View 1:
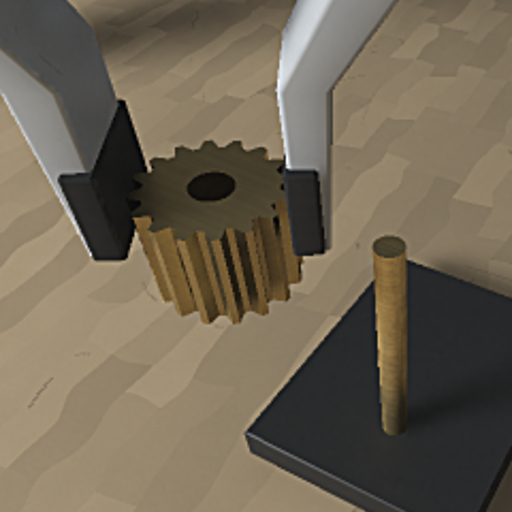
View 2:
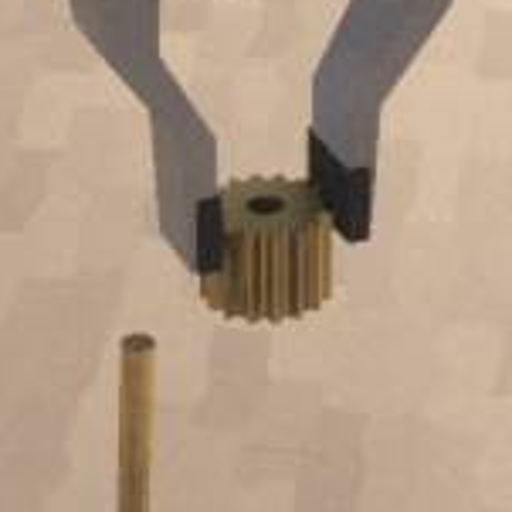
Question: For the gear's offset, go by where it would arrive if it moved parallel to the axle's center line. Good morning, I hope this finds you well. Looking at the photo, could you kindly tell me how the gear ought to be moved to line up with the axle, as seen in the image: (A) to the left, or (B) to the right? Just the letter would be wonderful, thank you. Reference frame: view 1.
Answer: B

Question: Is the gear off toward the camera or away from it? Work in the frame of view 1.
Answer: toward

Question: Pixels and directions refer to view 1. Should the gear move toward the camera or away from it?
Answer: away

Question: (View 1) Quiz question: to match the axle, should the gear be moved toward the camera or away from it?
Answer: Away from it

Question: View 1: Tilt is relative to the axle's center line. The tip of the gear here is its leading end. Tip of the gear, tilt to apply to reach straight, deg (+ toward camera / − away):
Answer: 2.3°

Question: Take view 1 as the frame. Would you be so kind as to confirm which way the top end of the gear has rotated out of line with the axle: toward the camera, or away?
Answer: Toward
